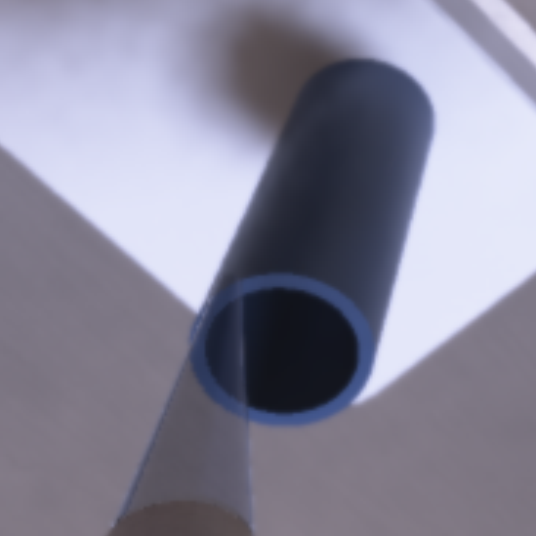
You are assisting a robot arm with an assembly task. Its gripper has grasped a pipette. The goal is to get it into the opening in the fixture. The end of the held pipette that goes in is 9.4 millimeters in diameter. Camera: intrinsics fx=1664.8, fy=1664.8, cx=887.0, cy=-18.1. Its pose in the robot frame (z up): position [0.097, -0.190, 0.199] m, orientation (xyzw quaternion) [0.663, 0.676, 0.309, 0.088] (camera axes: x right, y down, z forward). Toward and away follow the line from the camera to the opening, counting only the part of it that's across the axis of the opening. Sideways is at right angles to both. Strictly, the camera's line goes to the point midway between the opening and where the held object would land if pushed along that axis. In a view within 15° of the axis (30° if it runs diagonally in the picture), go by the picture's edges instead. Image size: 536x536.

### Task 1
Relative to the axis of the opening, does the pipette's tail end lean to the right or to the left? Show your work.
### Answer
Tip at (229, 282)
30 mm back along its center line: (184, 530)
If it were straight, that would be at (128, 514)
The difference has a component of 58.4 px to the right
At about 15.37 px/mm, that's 58.4 / 15.37 = 3.8 mm
Its tail end leans asin(3.8 / 30) = 7° that way, so its tip points to the left
Final answer: right

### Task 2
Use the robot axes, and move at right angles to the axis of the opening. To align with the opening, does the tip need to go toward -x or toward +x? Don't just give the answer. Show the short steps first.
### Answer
Move to the right ≈ 6.3 mm, along [0.34, 0.91, 0.24]
Move away from the viewer ≈ 9.9 mm, along [0.92, -0.38, 0.12]
x: 6.3 × 0.34 + 9.9 × 0.92 = 11.2 mm
Final answer: +x

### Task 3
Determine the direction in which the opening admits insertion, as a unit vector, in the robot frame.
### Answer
[0.20, 0.17, -0.96]

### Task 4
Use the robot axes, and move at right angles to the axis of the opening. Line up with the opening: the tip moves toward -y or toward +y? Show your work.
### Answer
Move to the right ≈ 6.3 mm, along [0.34, 0.91, 0.24]
Move away from the viewer ≈ 9.9 mm, along [0.92, -0.38, 0.12]
y: 6.3 × 0.91 + 9.9 × -0.38 = 2.0 mm
Final answer: +y

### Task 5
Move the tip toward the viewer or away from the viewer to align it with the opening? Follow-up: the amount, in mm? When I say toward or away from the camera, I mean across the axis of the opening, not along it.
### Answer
away, 9.9 mm

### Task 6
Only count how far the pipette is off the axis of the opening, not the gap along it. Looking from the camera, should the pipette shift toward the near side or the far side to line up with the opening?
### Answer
Far side

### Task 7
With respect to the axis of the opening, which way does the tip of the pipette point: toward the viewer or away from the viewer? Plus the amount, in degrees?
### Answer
toward, 1°

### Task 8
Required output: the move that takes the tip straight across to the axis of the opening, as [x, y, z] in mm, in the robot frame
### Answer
[11.2, 2.0, 2.7]
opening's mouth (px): (282, 351)
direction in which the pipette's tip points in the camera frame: [-0.24, -0.41, 0.88]
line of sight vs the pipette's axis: 34°
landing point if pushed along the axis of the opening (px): (247, 241)
